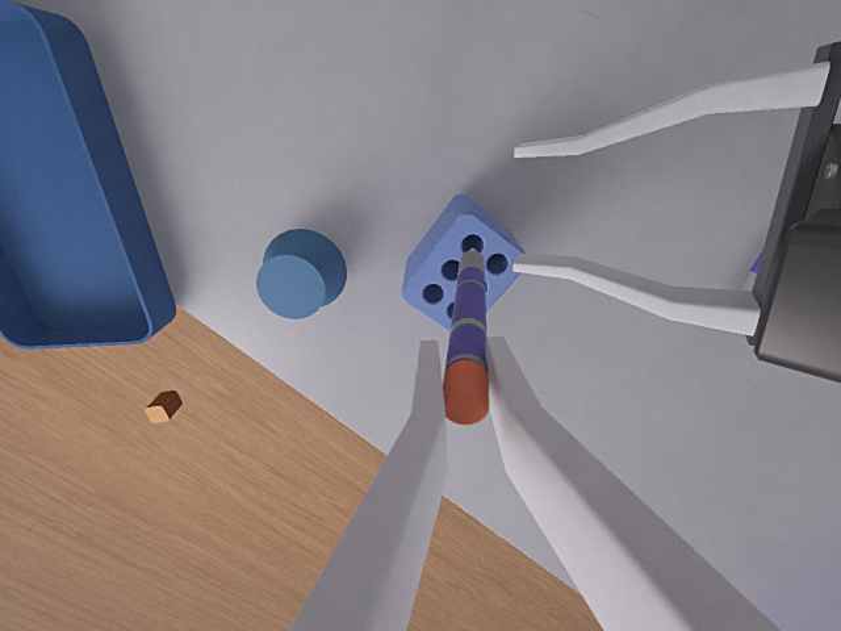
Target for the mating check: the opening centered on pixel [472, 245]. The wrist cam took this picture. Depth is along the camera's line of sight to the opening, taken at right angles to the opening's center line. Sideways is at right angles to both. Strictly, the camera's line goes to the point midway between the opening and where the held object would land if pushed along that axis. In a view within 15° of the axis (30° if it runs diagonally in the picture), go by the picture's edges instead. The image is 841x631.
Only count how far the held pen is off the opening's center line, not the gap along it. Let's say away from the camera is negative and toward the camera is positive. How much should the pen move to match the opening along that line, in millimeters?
-10 mm
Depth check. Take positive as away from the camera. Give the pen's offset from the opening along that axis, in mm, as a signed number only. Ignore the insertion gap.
-10
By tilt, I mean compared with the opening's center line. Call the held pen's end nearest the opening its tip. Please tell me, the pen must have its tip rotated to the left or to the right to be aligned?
To the left.
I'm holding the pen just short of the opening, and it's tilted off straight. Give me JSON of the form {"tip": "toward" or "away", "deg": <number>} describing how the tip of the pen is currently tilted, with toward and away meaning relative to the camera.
{"tip": "away", "deg": 3}
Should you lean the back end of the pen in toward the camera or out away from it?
away
